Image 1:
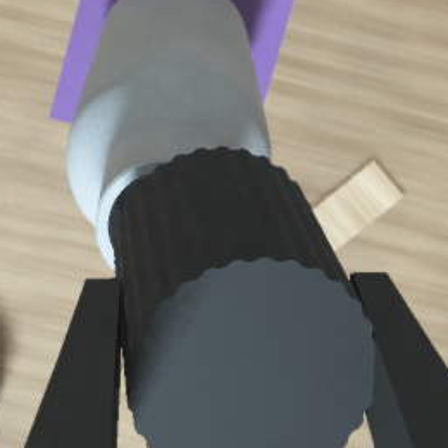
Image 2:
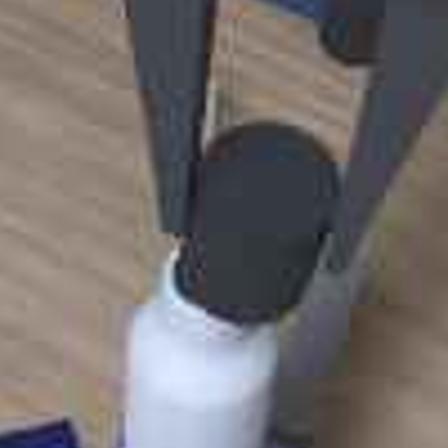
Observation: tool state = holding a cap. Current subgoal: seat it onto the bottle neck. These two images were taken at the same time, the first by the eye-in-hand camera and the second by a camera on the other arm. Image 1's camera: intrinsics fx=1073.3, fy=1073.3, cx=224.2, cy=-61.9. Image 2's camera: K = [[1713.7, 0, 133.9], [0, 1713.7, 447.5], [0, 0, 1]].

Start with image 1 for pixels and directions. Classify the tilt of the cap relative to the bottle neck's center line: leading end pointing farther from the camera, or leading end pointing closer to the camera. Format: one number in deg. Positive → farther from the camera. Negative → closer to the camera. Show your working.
If it were straight, the cap would be seen about 25° from end-on
It's seen about 27° from end-on
Its tail end leans 27 - 25 = 2° farther from the camera, so its leading end points closer to the camera
So: -2
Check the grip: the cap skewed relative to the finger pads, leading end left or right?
left
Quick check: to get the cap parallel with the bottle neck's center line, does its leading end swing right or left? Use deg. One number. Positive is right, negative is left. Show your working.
Leading end at (214, 242)
20 mm back along its center line: (239, 325)
If it were straight, that would be at (219, 322)
The difference has a component of 19.7 px right
At about 9.05 px/mm, that's 19.7 / 9.05 = 2.2 mm
Its tail end leans asin(2.2 / 20) = 6° that way, so its leading end points left
So: 6
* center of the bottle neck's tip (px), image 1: (166, 226)
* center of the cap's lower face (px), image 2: (243, 269)
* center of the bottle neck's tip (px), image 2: (210, 275)
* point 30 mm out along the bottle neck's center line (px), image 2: (220, 180)
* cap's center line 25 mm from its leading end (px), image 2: (267, 195)
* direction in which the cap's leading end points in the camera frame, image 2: [-0.12, 0.45, 0.89]
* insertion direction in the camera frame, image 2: [-0.02, 0.49, 0.87]
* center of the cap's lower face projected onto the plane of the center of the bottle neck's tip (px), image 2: (241, 283)
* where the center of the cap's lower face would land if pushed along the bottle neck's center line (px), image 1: (214, 226)
